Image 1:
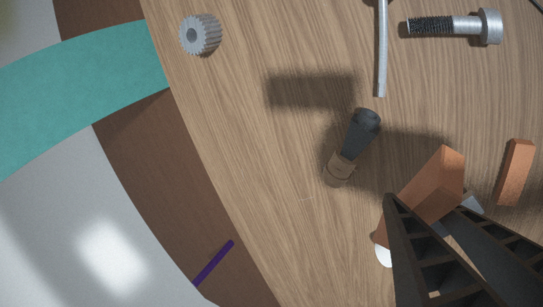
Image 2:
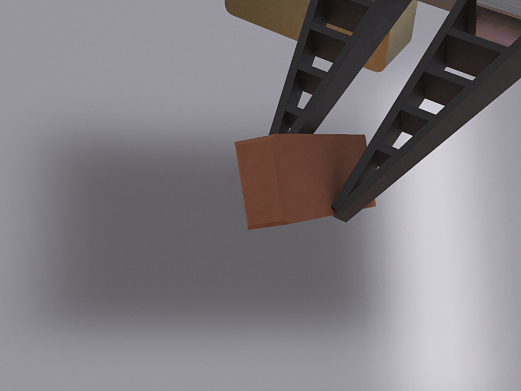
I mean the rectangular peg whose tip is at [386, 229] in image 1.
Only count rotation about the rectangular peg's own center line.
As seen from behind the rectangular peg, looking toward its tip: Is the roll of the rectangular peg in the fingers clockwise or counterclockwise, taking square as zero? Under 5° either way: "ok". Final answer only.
Clockwise
